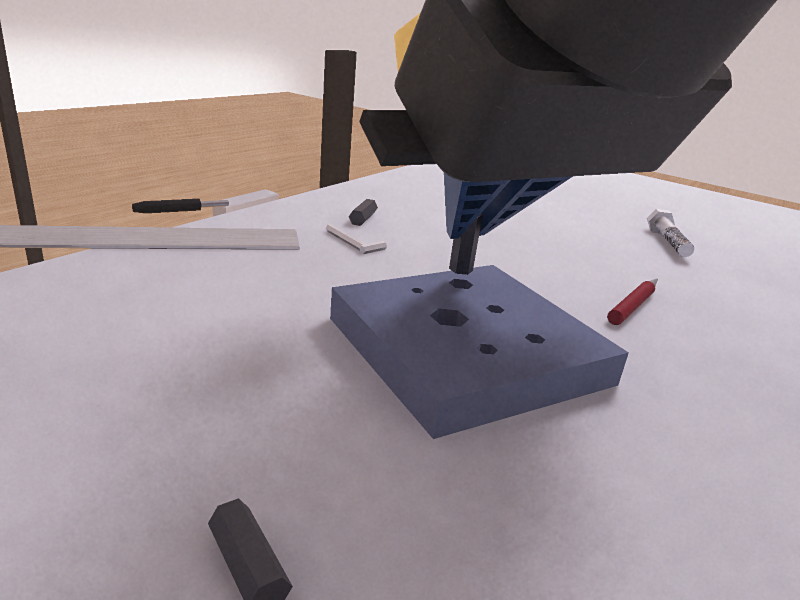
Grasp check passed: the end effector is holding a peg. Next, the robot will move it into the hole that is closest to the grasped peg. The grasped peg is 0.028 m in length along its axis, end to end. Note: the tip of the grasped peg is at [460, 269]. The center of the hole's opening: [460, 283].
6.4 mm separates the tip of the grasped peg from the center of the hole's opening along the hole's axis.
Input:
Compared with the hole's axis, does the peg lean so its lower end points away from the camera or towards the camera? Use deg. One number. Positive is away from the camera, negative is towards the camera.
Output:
1

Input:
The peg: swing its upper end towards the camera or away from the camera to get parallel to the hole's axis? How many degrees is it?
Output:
Away, 1°

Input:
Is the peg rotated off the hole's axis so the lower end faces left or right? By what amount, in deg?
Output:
0°

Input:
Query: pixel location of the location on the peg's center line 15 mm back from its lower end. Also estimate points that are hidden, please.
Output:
[465, 239]

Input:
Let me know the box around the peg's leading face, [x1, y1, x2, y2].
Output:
[449, 264, 472, 274]

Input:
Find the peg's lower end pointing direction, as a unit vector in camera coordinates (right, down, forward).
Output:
[-0.09, 0.88, 0.46]

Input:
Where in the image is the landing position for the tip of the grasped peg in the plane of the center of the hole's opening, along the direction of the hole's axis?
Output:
[458, 282]
